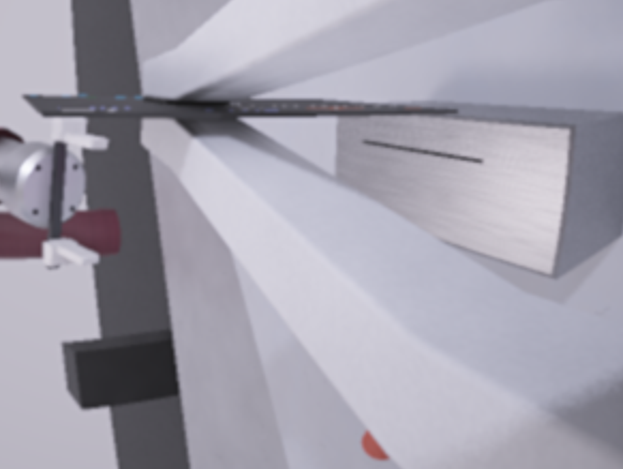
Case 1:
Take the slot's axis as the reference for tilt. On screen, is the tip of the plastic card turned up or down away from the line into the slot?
down

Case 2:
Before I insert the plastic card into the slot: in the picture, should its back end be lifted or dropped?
Dropped

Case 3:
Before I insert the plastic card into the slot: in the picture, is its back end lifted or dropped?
Lifted

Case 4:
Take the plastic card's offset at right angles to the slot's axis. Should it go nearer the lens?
No

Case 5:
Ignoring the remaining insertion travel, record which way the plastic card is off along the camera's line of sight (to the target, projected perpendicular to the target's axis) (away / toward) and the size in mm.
Toward, 18.0 mm

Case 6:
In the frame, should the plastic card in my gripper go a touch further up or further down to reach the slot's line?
down

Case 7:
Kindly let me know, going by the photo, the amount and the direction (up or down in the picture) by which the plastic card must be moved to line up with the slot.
Down, 13.9 mm
